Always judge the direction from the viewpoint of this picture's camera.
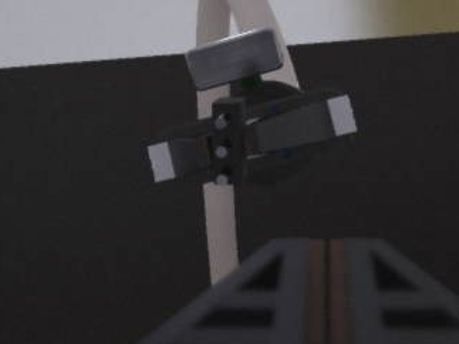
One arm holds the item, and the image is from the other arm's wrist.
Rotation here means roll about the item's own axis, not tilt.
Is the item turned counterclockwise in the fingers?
no
